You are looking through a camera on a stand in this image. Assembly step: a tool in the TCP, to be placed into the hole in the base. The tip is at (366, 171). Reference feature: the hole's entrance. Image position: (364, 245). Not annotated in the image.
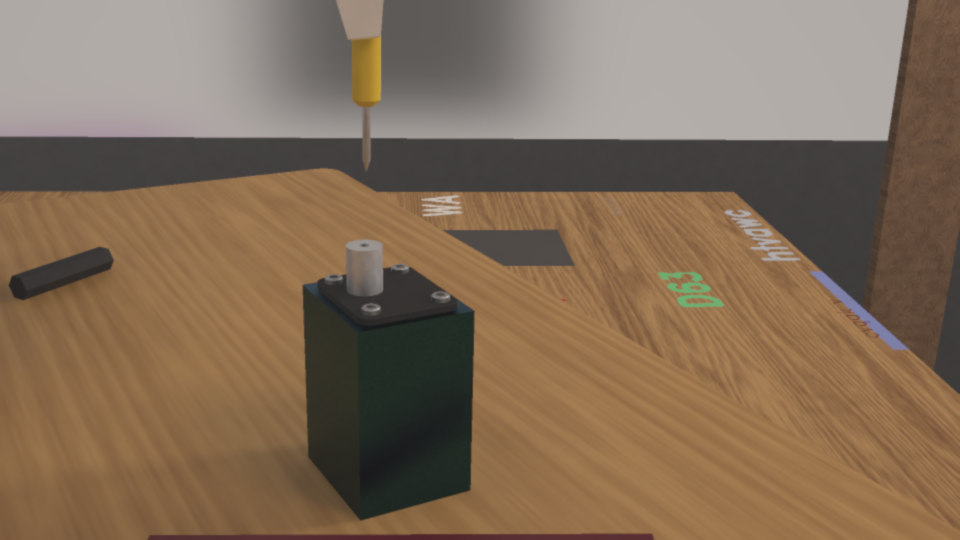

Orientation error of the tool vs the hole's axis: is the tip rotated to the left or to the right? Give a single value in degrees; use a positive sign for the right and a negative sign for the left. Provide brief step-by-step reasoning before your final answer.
Tip at (366, 171)
30 mm back along its center line: (366, 78)
If it were straight, that would be at (365, 79)
The difference has a component of 1.2 px to the right
At about 3.17 px/mm, that's 1.2 / 3.17 = 0.4 mm
Its top leans asin(0.4 / 30) = 1° that way, so its tip points to the left
=> -1
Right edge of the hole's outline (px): (369, 245)
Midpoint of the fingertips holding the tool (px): (362, 33)
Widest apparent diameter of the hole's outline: 10 px
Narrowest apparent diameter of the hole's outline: 3 px
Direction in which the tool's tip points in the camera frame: [-0.03, 0.95, 0.30]
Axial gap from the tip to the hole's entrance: 25.6 mm
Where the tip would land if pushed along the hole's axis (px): (367, 245)
